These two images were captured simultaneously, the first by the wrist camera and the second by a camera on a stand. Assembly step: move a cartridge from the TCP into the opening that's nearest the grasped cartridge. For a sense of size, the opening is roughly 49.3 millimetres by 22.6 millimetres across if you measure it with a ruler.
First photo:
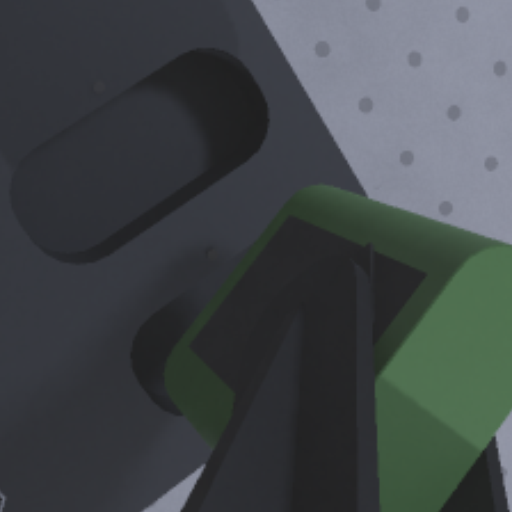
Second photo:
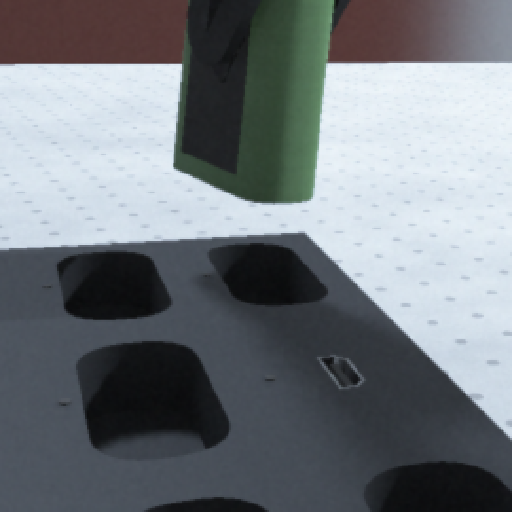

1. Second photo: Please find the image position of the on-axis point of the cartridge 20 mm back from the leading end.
x=248, y=100
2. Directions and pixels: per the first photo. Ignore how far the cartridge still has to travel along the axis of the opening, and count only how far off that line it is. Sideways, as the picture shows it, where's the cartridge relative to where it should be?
Too far left
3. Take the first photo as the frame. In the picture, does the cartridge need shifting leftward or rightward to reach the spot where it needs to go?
It needs shifting rightward.
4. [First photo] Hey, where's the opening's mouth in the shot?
x=252, y=313
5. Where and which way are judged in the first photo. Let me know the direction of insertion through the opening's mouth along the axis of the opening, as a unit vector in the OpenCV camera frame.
[-0.40, -0.17, 0.90]
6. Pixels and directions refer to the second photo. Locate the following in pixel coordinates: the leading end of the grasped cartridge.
x=240, y=181
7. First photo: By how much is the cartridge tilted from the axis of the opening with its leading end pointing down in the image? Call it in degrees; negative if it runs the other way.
-3
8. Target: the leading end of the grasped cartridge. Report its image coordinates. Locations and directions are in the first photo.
x=271, y=305
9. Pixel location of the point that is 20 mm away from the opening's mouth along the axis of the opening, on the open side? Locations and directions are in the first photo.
x=284, y=335
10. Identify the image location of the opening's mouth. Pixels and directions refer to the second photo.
x=265, y=271
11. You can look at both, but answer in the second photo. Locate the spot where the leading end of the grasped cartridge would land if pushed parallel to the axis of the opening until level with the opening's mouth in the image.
x=236, y=272
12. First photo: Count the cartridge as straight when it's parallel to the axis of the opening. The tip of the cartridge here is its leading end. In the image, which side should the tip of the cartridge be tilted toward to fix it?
Right
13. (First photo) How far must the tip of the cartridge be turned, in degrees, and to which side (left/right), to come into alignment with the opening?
2 degrees, right
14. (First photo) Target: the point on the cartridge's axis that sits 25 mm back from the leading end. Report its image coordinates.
x=327, y=343
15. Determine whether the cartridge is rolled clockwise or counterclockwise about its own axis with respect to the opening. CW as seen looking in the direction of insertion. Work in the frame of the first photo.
counterclockwise
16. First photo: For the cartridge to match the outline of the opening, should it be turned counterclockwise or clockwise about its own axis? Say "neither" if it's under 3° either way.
clockwise
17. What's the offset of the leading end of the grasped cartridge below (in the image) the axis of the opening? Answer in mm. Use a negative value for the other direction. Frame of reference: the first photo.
-6.2
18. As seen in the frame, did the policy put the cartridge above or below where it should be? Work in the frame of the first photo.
Above
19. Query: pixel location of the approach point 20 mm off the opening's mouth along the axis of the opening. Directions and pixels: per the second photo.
x=268, y=192
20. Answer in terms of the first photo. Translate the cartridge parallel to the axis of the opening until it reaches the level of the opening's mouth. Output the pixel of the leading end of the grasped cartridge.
x=234, y=283
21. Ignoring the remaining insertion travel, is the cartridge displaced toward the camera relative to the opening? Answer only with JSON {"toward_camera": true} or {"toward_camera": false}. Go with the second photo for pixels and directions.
{"toward_camera": true}
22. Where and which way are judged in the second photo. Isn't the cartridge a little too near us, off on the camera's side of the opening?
Yes
